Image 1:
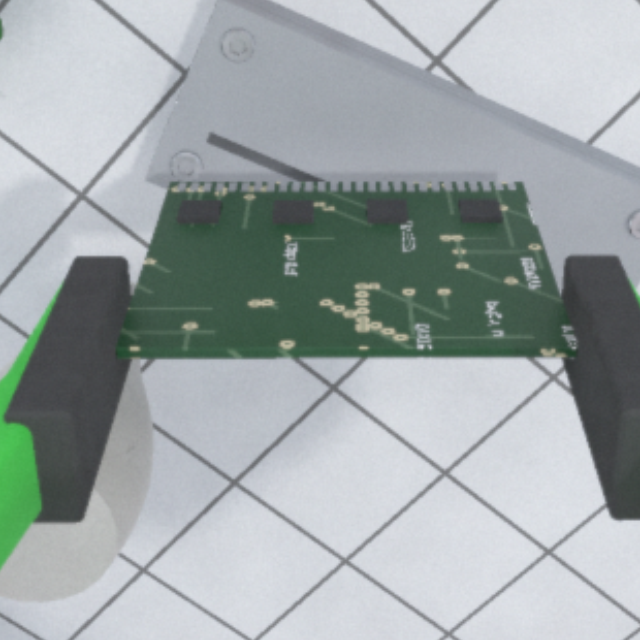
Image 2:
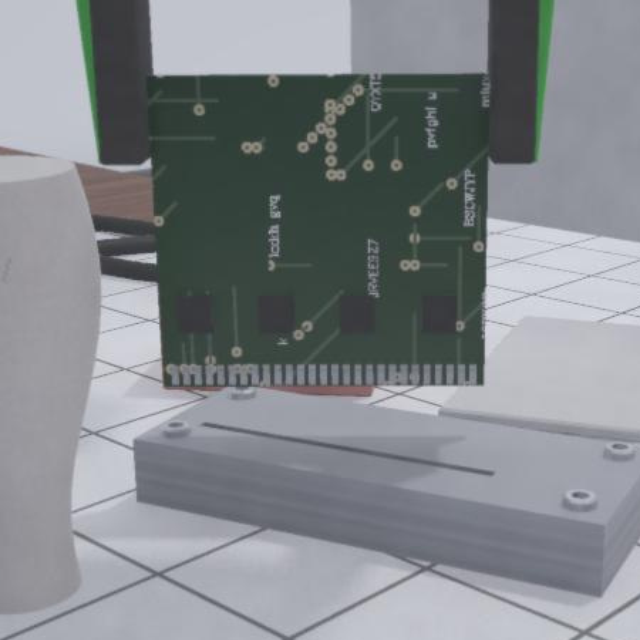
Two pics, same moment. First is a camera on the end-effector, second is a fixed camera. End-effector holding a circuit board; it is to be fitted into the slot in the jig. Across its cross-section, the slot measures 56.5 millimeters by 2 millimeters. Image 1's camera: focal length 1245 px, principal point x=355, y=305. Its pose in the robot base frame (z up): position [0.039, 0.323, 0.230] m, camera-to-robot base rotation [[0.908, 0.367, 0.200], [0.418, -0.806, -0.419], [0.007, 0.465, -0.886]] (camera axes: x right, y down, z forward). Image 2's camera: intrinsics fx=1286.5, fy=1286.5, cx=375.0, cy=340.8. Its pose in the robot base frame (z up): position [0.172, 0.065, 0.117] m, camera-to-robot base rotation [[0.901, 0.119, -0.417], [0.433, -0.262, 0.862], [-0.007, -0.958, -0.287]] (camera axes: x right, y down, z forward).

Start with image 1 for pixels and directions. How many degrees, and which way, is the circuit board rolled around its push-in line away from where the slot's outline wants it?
25° counterclockwise.

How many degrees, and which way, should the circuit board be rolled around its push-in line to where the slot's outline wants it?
25° clockwise.

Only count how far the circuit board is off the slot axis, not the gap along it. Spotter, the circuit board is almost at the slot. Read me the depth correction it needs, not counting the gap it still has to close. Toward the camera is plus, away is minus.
-7 mm

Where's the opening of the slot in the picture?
x=364, y=203

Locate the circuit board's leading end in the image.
x=346, y=185

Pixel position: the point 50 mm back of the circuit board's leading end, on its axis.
x=346, y=338

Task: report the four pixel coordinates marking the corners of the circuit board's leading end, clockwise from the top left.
x=175, y=181, x=517, y=180, x=516, y=190, x=176, y=190

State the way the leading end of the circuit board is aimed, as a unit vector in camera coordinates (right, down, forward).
[-0.01, -0.46, 0.89]

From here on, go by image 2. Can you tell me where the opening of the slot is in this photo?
x=339, y=447

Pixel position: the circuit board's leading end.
x=323, y=385

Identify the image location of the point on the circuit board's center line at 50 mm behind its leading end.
x=318, y=97

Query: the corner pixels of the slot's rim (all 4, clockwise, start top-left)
x=200, y=425, x=206, y=422, x=493, y=471, x=488, y=475

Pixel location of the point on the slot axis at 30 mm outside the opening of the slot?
x=337, y=278

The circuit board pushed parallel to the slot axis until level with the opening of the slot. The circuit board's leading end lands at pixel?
x=324, y=433

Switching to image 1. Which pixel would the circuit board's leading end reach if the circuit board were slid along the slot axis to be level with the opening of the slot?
x=346, y=165

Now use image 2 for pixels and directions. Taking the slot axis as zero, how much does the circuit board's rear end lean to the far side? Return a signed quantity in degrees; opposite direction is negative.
0
